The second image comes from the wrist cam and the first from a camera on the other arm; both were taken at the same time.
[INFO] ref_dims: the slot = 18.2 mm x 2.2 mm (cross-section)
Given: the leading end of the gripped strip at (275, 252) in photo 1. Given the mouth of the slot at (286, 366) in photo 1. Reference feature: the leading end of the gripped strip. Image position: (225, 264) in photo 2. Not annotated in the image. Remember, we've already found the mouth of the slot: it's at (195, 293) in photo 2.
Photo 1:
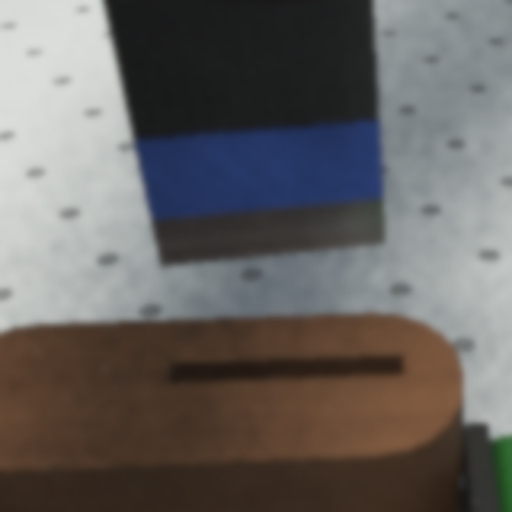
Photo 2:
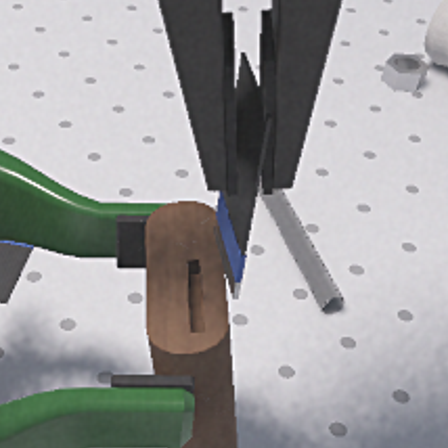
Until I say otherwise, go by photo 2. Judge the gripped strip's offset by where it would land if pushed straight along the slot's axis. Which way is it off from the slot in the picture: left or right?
Right
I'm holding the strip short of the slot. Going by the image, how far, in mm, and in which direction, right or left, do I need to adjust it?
5.8 mm, left
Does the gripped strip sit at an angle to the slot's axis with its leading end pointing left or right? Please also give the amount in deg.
10° left
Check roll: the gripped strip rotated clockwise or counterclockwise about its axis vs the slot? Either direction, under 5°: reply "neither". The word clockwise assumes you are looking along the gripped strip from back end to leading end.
Counterclockwise
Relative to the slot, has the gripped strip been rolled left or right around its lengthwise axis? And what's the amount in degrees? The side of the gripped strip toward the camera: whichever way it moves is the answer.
8° right
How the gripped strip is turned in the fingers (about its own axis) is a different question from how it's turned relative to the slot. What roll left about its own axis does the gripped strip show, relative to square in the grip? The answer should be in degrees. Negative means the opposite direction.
-11
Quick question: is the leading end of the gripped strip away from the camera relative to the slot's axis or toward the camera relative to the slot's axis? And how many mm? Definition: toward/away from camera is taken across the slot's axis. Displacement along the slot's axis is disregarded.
0.2 mm away
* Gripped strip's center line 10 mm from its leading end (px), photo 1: (258, 128)
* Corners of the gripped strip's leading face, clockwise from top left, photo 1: (160, 260), (384, 237), (386, 244), (160, 267)
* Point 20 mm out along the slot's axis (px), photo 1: (250, 151)
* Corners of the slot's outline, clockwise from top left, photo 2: (187, 259), (198, 258), (203, 331), (191, 332)
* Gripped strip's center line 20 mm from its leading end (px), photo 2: (241, 172)
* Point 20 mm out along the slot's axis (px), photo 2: (185, 208)
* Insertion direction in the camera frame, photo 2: [0.10, 0.66, 0.74]
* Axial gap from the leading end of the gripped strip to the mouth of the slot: 6.5 mm
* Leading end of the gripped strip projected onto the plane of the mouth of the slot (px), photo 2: (227, 289)
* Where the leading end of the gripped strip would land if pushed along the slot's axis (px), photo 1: (284, 313)
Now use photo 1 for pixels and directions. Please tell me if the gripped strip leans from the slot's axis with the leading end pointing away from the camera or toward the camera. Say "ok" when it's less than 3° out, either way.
Toward
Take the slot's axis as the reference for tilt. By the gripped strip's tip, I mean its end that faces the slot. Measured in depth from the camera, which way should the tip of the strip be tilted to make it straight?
Away from the camera
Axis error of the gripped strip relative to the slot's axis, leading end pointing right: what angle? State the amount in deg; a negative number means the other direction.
-1
